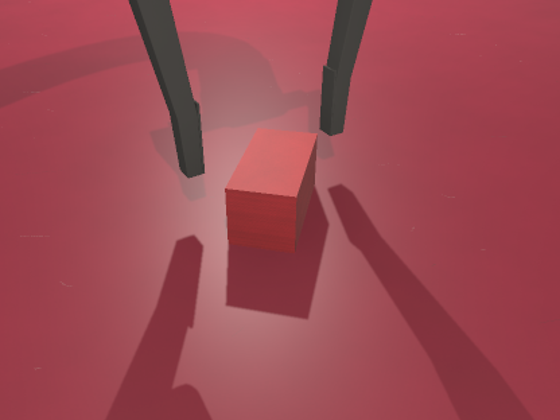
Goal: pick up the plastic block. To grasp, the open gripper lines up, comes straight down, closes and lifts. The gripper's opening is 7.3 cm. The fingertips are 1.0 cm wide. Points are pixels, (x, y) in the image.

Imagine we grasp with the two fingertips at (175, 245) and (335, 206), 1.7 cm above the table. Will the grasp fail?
Yes
